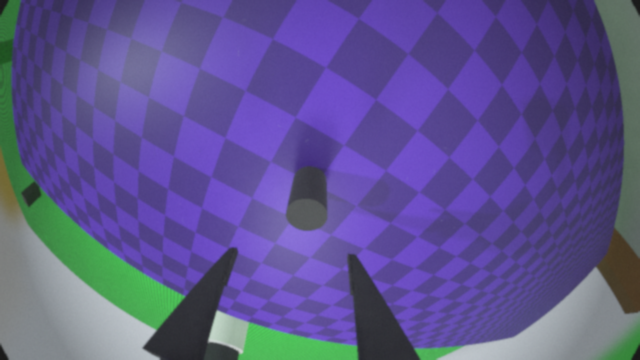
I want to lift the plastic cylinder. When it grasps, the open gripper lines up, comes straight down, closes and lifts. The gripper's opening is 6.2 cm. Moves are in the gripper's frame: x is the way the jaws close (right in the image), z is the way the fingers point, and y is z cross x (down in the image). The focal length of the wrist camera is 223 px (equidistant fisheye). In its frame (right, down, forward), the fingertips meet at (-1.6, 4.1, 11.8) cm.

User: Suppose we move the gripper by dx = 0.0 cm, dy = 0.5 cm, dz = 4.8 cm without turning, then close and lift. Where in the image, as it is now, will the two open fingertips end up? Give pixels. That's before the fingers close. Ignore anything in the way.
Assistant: (257, 206) and (341, 209)

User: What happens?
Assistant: A finger catches its edge, and pushes it aside.
